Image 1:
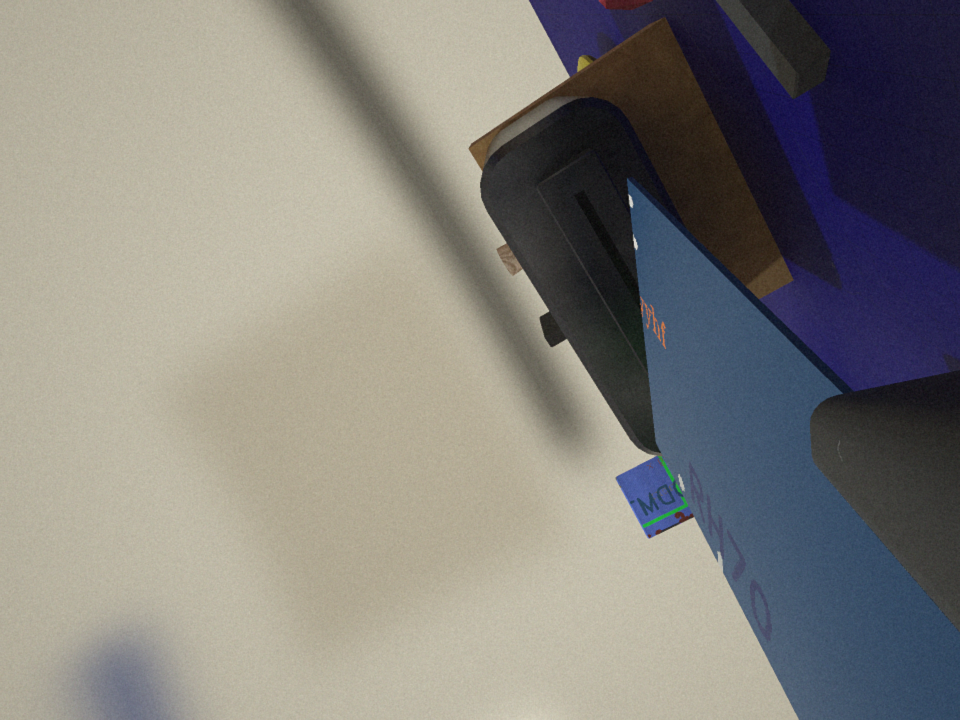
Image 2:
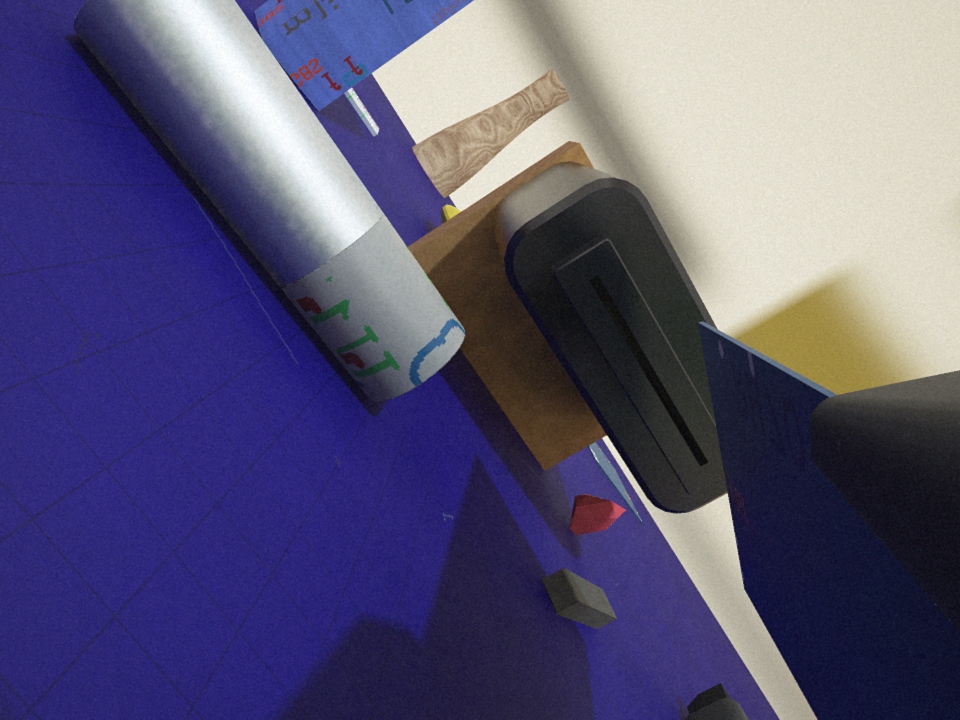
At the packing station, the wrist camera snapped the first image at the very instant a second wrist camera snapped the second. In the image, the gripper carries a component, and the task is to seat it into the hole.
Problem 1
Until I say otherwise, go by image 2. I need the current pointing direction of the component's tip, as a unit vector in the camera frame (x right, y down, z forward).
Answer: [0.09, -0.18, 0.98]
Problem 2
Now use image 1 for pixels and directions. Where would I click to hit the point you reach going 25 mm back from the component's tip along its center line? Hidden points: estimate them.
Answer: (697, 404)
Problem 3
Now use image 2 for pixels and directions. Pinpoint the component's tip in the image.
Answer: (724, 459)
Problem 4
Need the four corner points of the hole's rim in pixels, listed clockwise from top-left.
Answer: (589, 281), (598, 275), (708, 461), (700, 466)
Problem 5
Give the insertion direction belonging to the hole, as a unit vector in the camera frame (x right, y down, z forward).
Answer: [-0.03, -0.33, 0.94]
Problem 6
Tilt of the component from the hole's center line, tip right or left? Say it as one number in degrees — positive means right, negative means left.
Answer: 7
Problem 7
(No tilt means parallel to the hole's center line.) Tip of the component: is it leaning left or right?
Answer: Right.
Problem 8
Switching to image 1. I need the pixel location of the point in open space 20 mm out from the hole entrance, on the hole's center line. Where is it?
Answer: (659, 328)
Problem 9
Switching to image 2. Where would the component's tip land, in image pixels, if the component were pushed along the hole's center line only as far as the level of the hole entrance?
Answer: (674, 394)
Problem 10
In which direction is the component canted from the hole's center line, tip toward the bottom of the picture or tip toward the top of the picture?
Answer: down
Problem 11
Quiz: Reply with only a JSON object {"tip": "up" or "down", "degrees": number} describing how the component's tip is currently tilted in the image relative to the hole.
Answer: {"tip": "down", "degrees": 9}
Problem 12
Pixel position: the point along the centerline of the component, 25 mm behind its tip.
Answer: (765, 511)
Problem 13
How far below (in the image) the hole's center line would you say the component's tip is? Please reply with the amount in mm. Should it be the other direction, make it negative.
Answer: 4.8
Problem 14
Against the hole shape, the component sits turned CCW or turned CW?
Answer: CW
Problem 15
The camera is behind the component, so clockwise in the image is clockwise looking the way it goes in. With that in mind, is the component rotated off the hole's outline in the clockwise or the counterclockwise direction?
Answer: It's rotated off in the clockwise direction.
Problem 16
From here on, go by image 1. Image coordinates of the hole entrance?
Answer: (640, 299)
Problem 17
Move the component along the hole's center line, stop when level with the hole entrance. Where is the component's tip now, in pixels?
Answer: (616, 278)
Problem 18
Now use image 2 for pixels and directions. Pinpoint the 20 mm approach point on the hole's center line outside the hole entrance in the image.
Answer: (677, 410)
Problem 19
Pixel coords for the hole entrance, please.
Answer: (651, 376)
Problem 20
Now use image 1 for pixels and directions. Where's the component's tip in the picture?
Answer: (645, 324)
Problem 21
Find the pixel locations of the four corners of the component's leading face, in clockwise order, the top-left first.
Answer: (627, 186), (633, 184), (659, 435), (654, 436)
